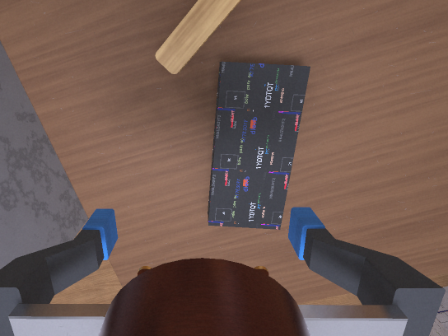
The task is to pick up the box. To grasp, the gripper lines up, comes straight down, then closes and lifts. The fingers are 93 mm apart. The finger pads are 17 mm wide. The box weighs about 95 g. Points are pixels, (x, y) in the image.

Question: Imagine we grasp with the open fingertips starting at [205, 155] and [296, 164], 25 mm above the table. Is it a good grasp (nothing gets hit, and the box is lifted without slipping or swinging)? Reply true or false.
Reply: true
